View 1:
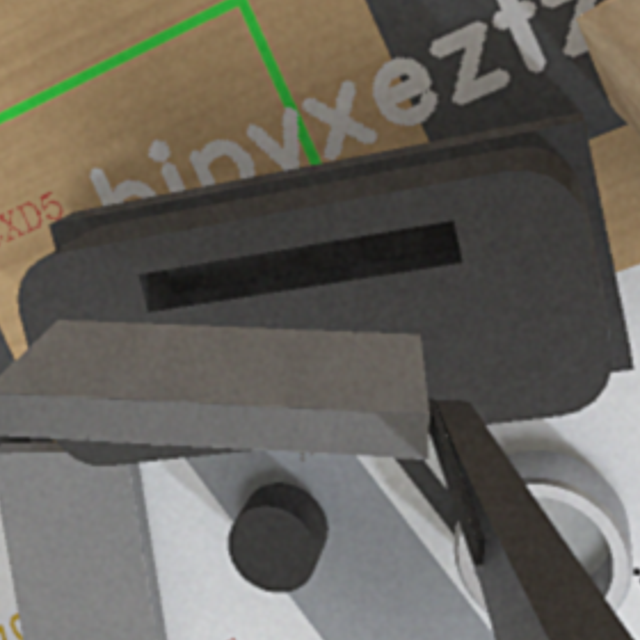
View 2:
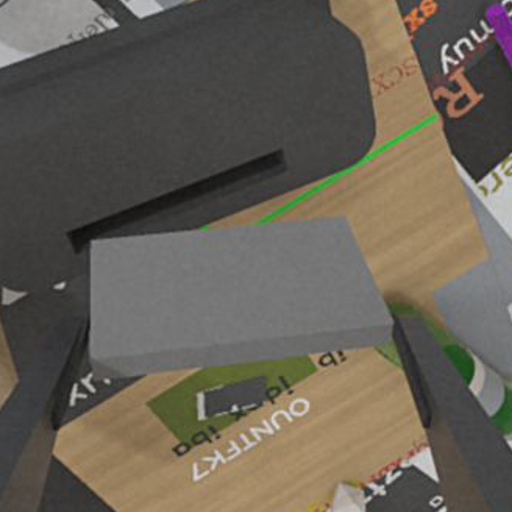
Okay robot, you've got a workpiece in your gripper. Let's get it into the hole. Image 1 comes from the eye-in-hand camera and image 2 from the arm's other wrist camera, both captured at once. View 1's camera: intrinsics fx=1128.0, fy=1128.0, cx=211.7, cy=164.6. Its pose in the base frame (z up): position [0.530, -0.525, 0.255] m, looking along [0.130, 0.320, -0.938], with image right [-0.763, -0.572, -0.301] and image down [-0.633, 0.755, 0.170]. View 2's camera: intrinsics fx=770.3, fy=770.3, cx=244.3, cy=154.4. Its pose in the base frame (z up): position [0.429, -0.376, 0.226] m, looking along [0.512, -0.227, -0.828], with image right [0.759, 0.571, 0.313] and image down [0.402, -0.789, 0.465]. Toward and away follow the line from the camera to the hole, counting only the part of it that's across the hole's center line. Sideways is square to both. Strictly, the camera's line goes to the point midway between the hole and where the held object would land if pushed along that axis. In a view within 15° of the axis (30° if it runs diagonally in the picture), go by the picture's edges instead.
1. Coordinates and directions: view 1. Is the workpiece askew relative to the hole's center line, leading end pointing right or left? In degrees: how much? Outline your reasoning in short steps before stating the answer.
Leading end at [235, 345]
30 mm back along its center line: [209, 402]
If it were straight, that would be at [179, 408]
The difference has a component of 29.5 px right
At about 6.34 px/mm, that's 29.5 / 6.34 = 4.7 mm
Its tail end leans asin(4.7 / 30) = 9° that way, so its leading end points left
Answer: Left, 9 degrees

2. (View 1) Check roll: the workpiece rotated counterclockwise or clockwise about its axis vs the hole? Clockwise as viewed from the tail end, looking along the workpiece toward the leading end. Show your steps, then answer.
Across its leading end, its midline runs from [58, 337] to [419, 353]
Matched to the hole, that would run from [64, 377] to [415, 310]
So it's rolled about 13° clockwise
Answer: Clockwise

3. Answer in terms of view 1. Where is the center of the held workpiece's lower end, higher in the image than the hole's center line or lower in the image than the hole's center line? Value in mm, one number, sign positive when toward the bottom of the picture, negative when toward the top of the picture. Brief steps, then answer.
Leading end at [235, 345], hole at [293, 268]
Gap along the axis ≈ 29.6 mm
Pushed straight in, it lands at [276, 298]
Its miss has a component of 30.6 px toward the bottom of the picture
Scale that way ≈ 4.83 px/mm
Offset = 30.6 / 4.83 = 6.3 mm
Answer: +6.3

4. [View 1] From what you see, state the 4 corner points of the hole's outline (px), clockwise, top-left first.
[138, 274], [454, 220], [463, 263], [148, 313]

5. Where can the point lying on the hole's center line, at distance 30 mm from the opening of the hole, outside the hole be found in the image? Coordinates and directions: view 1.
[253, 313]

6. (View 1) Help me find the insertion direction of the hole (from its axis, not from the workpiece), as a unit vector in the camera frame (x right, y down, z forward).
[0.30, -0.17, 0.94]

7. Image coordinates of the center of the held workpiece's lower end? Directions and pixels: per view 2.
[220, 237]

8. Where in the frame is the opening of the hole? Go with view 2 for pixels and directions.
[180, 201]

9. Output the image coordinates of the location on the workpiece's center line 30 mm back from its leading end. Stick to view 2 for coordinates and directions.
[239, 320]

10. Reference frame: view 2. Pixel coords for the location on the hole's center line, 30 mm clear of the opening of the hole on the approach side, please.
[209, 261]

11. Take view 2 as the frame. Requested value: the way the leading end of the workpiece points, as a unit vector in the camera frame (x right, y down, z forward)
[-0.16, -0.52, 0.84]

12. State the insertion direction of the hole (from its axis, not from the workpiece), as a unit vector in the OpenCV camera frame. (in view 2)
[-0.31, -0.46, 0.83]

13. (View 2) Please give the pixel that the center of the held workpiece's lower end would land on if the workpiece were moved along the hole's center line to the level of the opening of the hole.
[191, 180]
